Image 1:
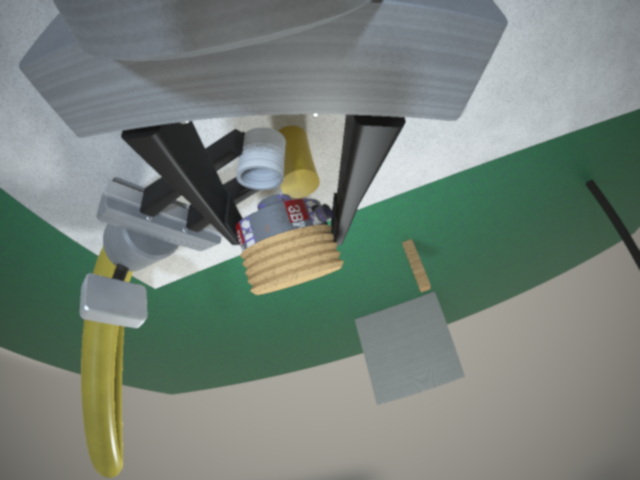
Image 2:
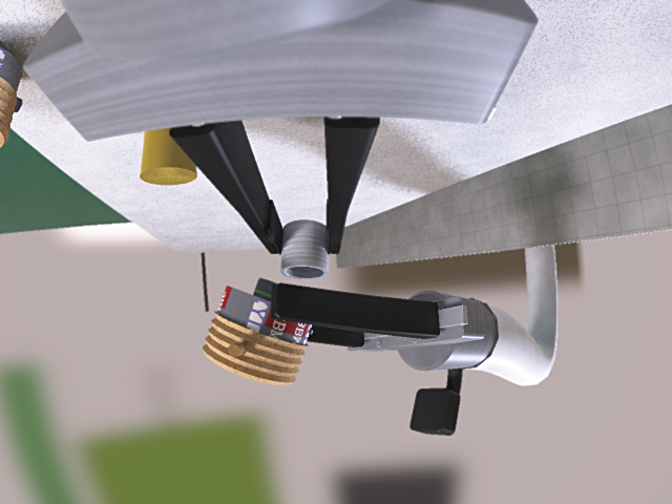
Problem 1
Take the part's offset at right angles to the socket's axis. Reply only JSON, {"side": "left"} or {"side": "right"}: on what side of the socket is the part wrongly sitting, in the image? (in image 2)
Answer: {"side": "left"}
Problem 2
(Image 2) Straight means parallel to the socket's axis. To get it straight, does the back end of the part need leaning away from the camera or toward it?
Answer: Toward the camera
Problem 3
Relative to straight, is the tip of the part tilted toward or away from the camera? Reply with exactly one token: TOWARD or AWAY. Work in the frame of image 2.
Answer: TOWARD
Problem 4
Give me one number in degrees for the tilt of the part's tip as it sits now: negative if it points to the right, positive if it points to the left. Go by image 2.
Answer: -17°
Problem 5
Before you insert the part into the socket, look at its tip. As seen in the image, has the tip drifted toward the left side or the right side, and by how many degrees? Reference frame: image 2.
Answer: The right side, 17 degrees
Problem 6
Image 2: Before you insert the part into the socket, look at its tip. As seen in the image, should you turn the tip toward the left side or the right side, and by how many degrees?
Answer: The left side, 17 degrees
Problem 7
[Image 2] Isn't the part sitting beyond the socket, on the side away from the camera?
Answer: No
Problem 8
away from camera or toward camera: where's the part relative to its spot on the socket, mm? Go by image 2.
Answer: toward camera, 1.0 mm
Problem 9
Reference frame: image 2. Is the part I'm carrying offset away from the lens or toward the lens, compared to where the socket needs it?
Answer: It's offset toward the lens.
